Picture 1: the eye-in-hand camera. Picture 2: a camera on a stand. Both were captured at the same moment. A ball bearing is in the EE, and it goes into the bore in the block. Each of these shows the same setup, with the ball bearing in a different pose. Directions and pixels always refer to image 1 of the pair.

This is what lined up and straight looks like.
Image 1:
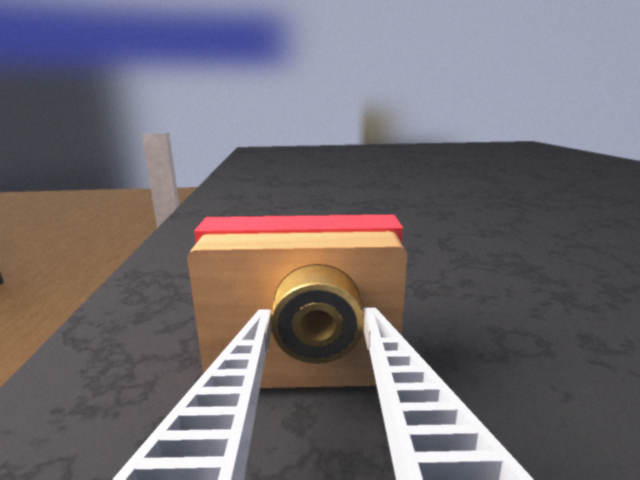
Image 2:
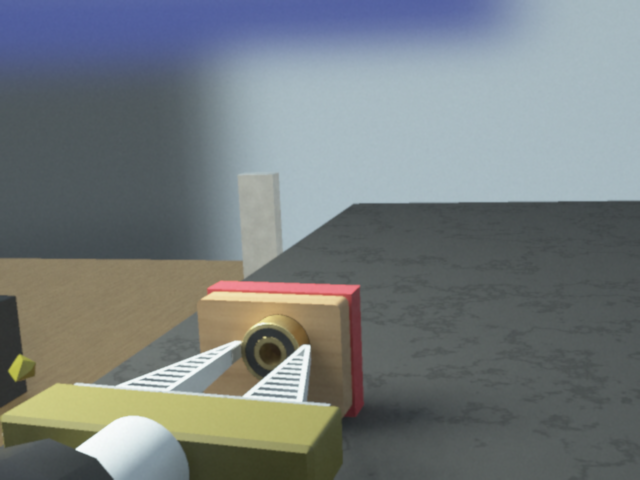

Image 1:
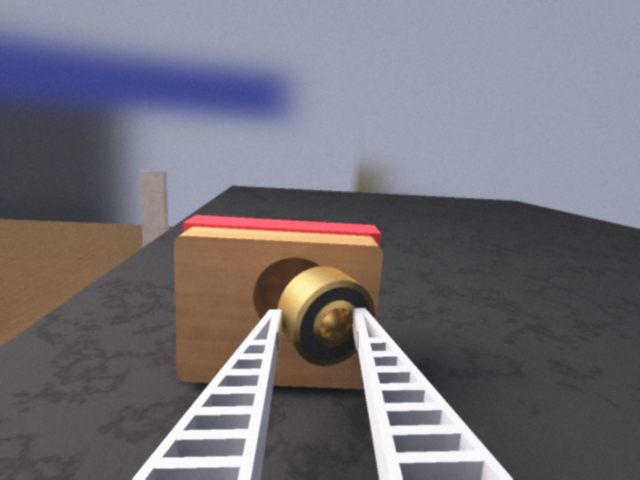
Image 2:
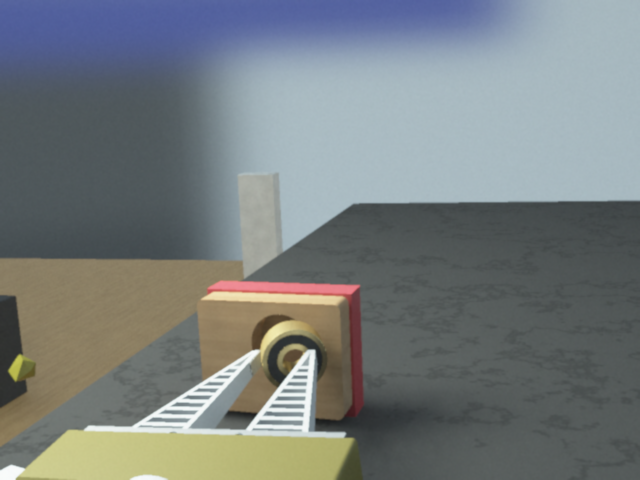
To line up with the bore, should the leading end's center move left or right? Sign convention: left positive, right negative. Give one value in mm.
10.4

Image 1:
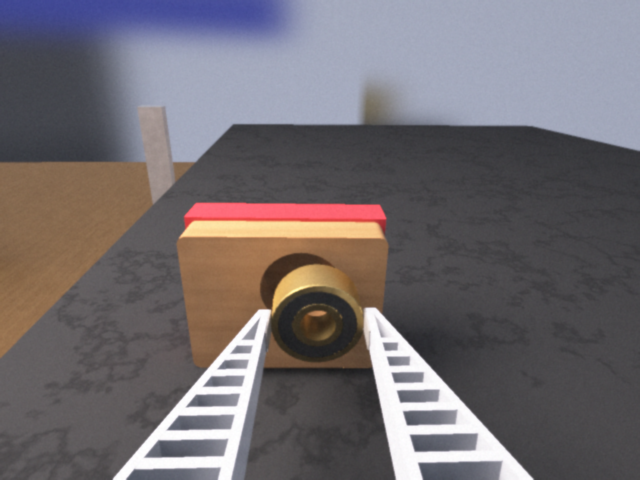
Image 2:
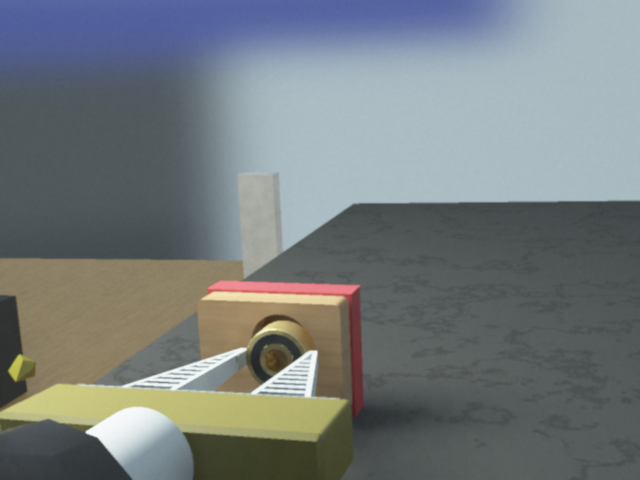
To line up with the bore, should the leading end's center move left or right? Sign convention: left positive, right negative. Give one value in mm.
7.0
